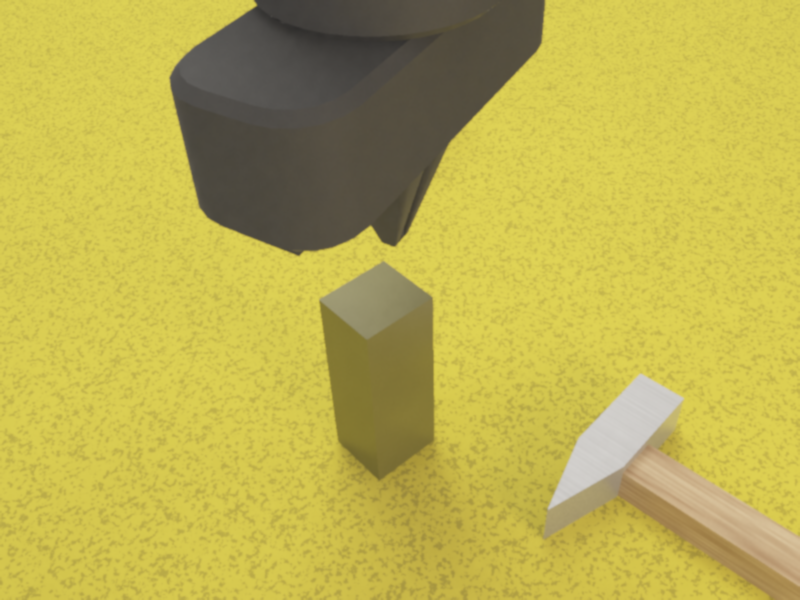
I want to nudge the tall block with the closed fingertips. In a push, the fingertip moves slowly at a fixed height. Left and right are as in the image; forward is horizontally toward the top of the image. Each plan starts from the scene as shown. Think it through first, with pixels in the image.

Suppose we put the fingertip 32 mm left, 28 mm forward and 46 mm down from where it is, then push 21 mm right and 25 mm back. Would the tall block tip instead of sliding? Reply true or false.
Center of mass: (381, 375)
Path: (322, 284) to (371, 326)
The push is 70 mm up, and the edge of the base is 14 mm past the center of mass.
Tipping takes table friction over about 0.2, and most tables have more.
Answer: true

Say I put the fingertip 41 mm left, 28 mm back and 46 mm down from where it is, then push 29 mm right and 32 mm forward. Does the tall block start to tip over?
Center of mass: (381, 375)
Path: (287, 388) to (368, 325)
The push is 69 mm up, and the edge of the base is 16 mm past the center of mass.
Tipping takes table friction over about 0.2, and most tables have more.
Answer: Yes.
